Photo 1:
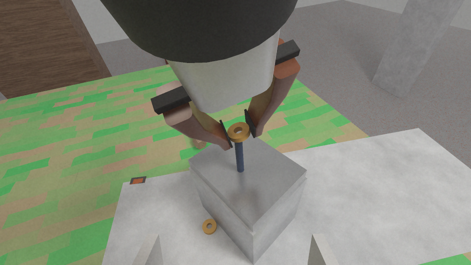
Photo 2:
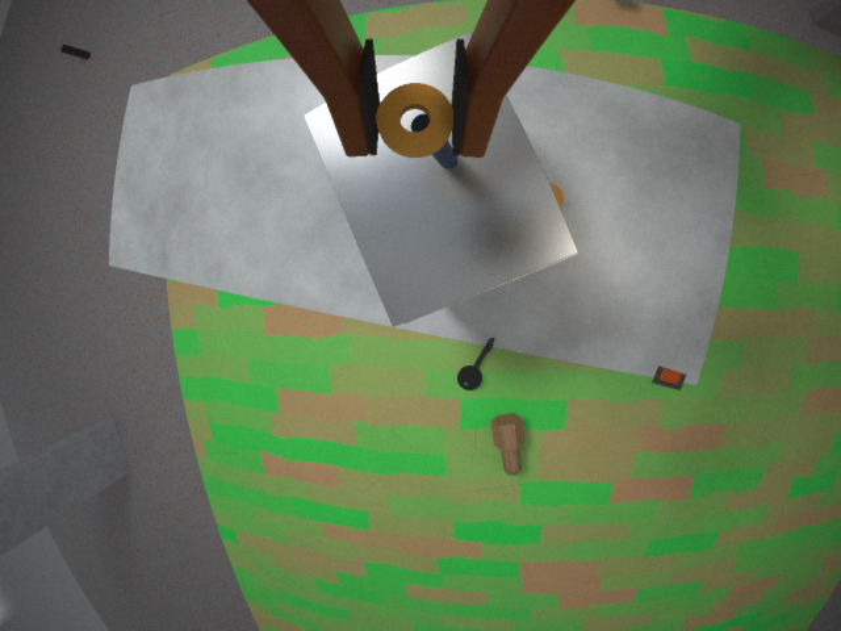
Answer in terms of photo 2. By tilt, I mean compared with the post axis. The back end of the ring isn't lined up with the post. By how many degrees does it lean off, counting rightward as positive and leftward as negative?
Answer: +13°
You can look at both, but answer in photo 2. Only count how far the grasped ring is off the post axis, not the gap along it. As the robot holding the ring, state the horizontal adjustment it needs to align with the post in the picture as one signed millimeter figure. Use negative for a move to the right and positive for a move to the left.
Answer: -2.1 mm
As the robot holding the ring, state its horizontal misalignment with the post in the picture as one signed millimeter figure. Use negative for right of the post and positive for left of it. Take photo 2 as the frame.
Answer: +2.1 mm
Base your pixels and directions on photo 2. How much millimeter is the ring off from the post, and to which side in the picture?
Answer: 2.1 mm to the left
